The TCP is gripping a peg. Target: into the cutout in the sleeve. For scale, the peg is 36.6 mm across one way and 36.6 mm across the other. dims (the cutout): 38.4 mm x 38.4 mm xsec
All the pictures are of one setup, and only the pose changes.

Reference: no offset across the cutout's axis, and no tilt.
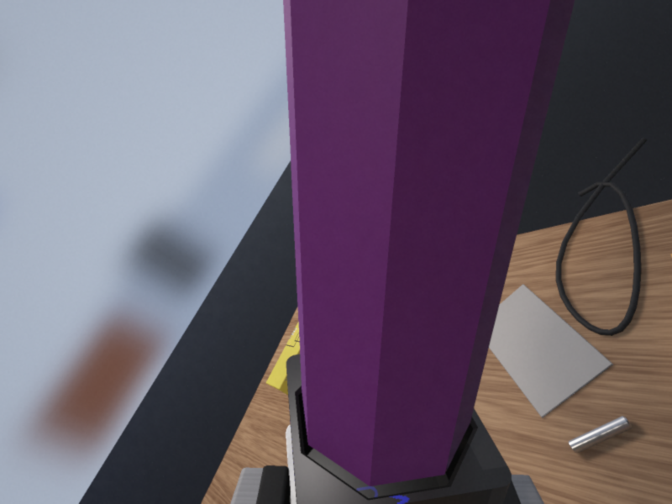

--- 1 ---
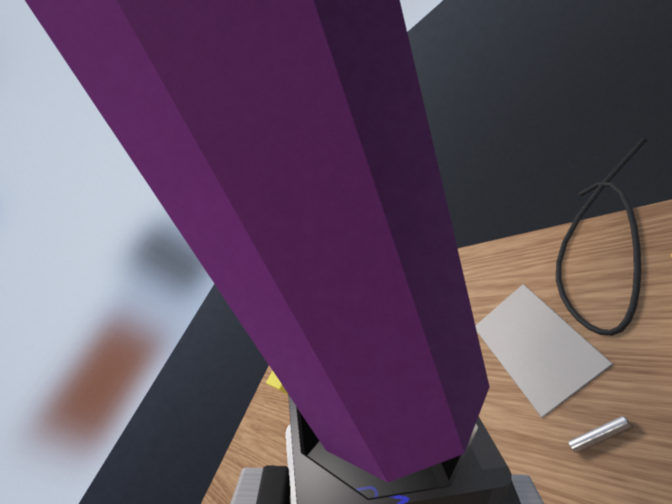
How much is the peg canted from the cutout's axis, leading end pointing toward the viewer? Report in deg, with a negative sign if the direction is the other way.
-9.1
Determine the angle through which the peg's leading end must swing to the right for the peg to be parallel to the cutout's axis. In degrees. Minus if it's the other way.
-18.9
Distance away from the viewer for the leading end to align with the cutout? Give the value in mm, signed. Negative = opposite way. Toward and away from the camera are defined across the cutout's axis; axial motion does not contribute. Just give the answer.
0.5
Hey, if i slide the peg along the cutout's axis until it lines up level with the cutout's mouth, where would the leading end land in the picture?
(395, 413)
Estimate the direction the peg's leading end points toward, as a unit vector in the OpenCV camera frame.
[0.35, 0.79, 0.51]
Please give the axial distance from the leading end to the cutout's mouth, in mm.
6.4

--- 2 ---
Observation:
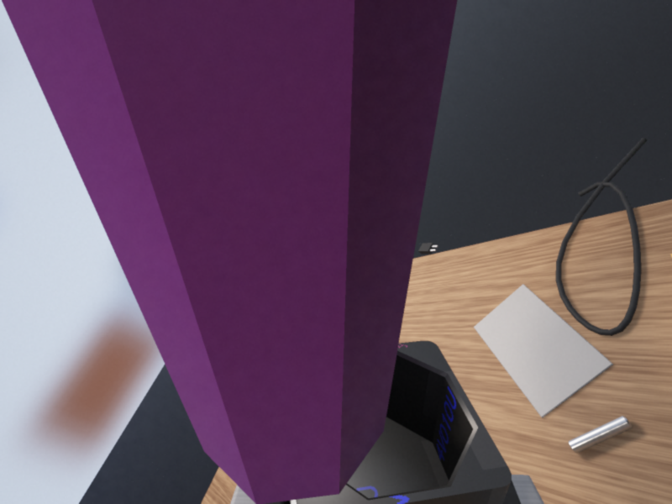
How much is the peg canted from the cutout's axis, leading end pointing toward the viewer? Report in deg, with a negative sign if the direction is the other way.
-11.1
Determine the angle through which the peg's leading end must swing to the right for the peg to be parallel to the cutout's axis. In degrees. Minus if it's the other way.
0.3
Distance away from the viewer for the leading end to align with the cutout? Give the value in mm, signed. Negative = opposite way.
5.0
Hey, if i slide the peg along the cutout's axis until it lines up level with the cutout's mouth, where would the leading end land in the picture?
(295, 424)
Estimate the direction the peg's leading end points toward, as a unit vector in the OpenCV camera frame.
[0.00, 0.77, 0.63]
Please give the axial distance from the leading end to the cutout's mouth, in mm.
5.0

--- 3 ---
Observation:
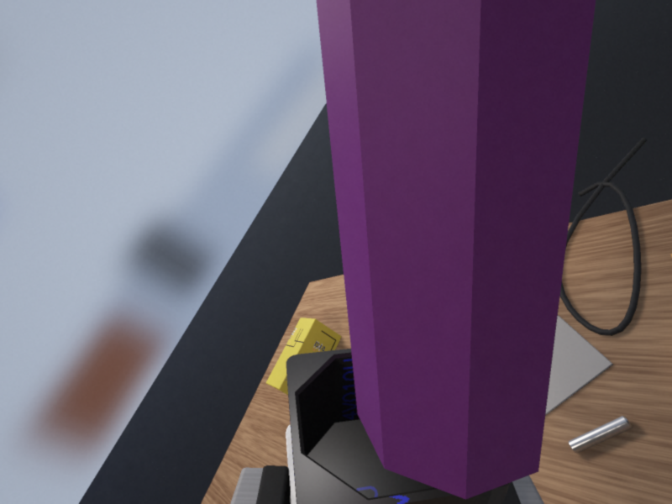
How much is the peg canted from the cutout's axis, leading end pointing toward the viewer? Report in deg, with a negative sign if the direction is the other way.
4.9
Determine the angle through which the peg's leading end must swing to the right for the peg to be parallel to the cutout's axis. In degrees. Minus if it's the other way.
-7.7
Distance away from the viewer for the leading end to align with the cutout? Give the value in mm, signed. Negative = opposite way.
0.9
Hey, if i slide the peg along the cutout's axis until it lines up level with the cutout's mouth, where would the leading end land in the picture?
(445, 427)
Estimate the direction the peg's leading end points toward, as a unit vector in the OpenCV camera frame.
[0.10, 0.93, 0.36]
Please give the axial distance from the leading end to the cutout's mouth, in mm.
3.1

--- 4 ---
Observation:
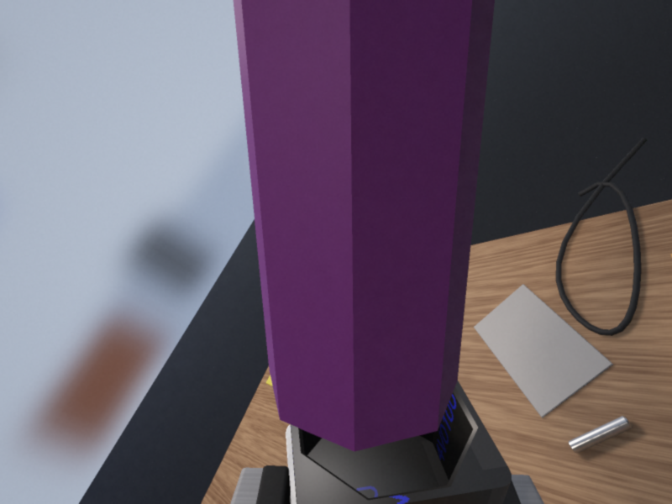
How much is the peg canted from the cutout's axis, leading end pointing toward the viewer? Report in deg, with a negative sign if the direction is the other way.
7.9
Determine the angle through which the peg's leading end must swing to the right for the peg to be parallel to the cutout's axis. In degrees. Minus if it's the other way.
-2.8
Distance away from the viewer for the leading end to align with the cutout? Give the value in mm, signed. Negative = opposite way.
4.7
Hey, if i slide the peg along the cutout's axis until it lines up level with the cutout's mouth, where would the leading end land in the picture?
(358, 422)
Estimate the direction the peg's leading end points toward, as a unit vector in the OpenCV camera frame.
[0.03, 0.94, 0.34]
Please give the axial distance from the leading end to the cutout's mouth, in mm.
13.4

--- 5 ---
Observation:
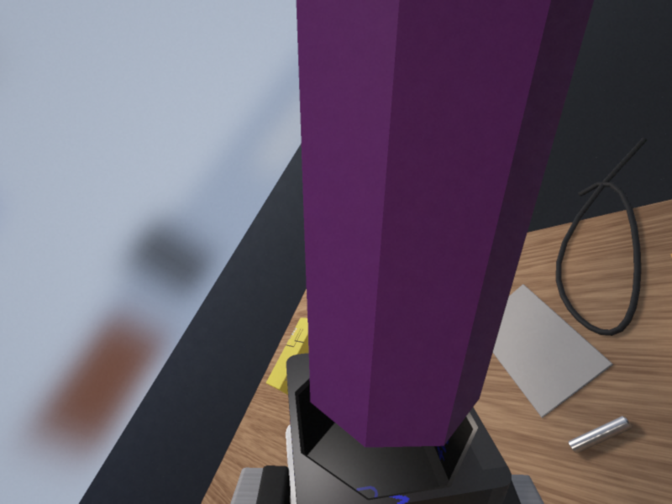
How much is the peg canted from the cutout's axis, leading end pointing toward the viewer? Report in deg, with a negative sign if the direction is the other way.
-2.2
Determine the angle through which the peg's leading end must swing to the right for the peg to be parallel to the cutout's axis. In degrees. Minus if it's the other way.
0.5
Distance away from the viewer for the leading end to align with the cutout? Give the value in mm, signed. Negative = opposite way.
-3.0
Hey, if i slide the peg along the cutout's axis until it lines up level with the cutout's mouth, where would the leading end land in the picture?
(387, 399)
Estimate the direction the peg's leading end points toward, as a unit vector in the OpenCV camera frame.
[0.00, 0.86, 0.51]
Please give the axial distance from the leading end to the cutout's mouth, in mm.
7.6
